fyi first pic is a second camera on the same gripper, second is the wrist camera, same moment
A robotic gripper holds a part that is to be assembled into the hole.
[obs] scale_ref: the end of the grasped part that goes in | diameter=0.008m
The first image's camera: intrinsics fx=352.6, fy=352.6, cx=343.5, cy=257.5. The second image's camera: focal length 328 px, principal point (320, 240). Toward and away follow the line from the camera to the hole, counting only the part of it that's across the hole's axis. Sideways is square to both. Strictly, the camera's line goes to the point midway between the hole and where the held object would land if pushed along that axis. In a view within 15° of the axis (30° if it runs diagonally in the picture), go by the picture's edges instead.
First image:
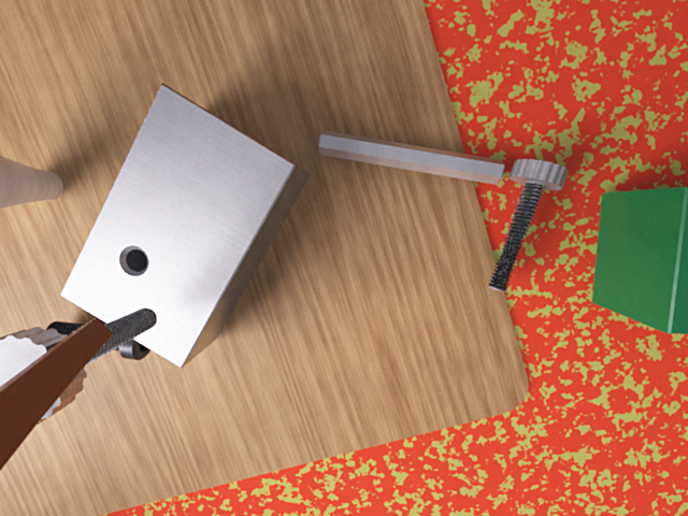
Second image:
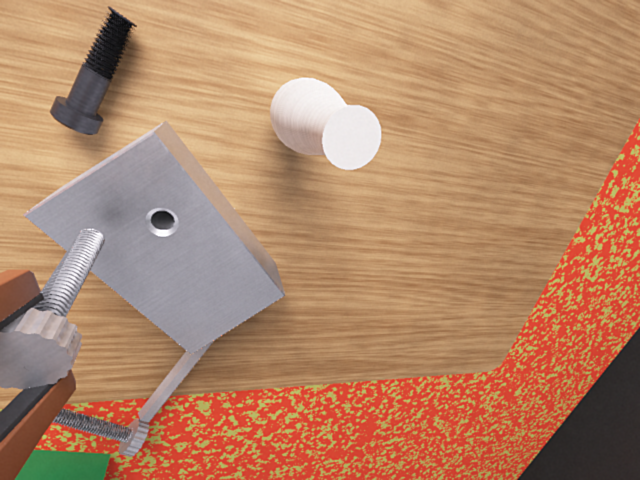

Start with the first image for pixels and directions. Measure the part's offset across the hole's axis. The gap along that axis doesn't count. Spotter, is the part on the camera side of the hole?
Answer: Yes

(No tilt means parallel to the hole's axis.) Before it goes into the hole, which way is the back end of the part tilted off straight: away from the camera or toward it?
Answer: The back end is tilted 6.7° toward the camera.

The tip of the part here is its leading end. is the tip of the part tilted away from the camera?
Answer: yes

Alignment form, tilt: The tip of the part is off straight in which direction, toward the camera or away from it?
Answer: The tip is off straight by 6.7° away from the camera.

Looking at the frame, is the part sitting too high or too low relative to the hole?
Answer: Too low

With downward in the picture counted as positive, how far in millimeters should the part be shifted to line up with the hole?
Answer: -20.6 mm
